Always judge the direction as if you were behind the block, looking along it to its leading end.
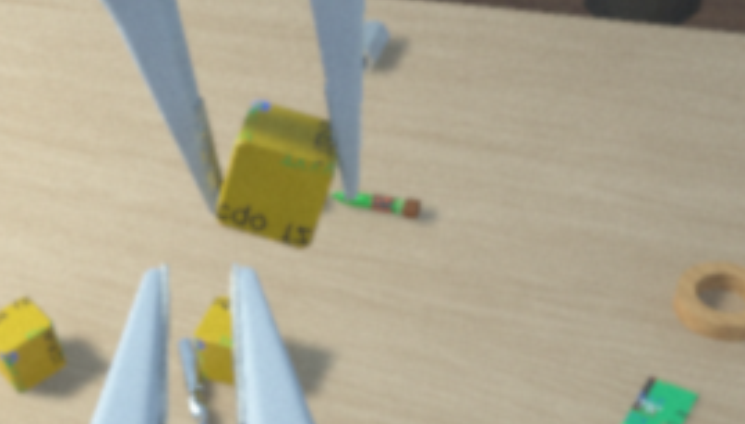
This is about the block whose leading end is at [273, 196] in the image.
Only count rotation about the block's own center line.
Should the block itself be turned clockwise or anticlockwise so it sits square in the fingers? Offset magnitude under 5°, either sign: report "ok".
Clockwise
